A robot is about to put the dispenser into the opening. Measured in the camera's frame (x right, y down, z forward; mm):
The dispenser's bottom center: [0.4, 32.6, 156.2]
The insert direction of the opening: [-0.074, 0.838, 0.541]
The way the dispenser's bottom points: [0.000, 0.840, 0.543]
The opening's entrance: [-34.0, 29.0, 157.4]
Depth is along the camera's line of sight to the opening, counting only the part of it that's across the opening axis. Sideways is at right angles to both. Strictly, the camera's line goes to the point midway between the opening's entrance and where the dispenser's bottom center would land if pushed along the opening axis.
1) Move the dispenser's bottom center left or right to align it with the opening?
left
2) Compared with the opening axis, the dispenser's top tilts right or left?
left
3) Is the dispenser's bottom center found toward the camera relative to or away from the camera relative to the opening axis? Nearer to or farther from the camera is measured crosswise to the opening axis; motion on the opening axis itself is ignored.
toward
